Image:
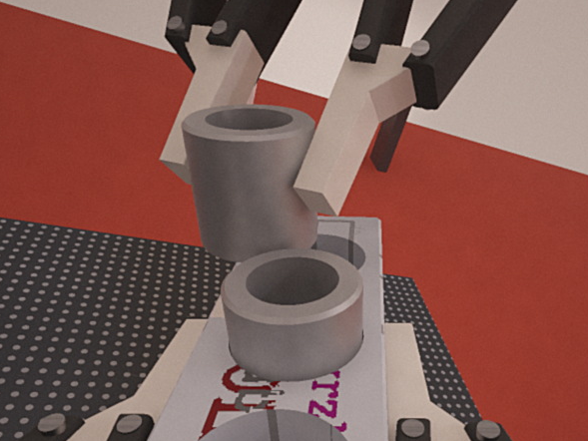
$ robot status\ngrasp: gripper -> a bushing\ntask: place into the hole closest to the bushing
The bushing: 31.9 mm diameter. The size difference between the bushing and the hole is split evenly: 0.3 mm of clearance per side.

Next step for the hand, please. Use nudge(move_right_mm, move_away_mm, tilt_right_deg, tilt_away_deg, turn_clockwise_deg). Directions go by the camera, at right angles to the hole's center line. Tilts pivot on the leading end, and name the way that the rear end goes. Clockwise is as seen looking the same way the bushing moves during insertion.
nudge(15.3, 8.6, -1, 1, 0)
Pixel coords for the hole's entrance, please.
x=314, y=256
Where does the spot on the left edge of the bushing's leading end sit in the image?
x=201, y=237
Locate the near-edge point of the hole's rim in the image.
x=319, y=283
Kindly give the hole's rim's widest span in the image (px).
103
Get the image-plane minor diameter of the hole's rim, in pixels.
49
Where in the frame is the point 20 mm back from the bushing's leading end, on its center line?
x=254, y=165
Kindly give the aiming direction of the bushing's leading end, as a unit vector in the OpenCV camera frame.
[-0.05, 0.83, 0.55]
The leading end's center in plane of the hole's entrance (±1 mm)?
No
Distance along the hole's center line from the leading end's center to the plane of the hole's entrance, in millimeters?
12.8 mm
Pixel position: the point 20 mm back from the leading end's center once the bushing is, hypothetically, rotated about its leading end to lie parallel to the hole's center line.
x=252, y=164
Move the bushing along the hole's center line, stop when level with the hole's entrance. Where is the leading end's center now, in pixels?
x=265, y=273
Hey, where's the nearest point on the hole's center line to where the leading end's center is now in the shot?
x=312, y=219
